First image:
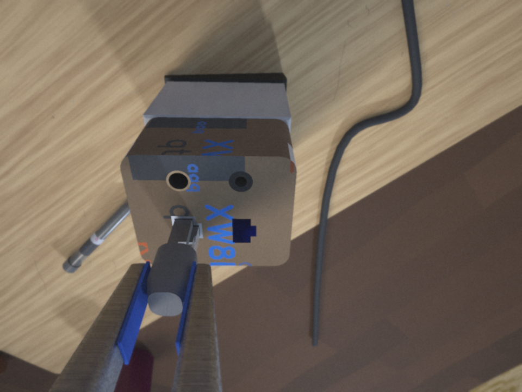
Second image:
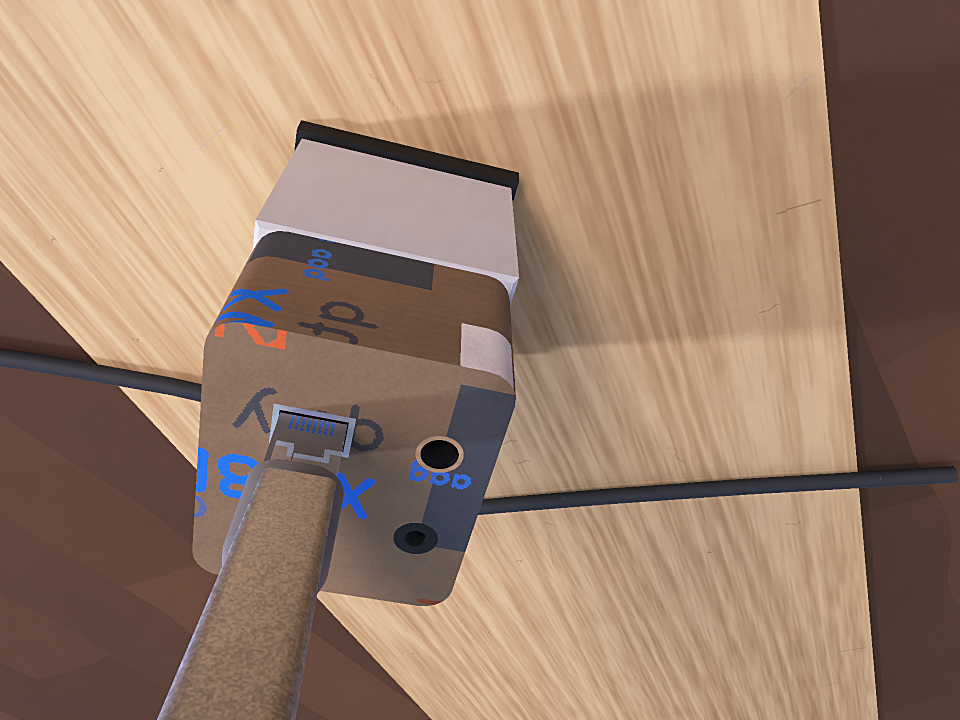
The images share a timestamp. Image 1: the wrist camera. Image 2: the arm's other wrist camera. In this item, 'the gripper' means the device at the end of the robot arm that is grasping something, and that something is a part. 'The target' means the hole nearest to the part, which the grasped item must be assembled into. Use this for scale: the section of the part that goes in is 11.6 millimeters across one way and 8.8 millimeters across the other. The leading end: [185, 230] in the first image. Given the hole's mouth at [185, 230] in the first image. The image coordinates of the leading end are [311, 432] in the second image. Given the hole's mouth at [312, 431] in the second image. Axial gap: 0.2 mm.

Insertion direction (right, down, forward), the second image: [-0.01, -0.56, 0.83]
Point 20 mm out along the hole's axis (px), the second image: [289, 513]
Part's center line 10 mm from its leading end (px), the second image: [301, 470]
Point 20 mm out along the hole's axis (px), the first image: [175, 267]
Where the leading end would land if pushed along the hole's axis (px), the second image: [312, 431]
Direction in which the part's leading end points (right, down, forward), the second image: [-0.01, -0.56, 0.83]
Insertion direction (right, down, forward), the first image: [-0.01, -0.56, 0.83]

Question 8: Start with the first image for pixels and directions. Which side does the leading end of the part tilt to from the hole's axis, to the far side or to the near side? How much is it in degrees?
0°

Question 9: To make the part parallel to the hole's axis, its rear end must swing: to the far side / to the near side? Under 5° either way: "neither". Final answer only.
neither
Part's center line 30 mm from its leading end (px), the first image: [168, 290]
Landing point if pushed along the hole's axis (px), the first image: [185, 230]

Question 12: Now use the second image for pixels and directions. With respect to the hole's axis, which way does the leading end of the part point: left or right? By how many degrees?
0°
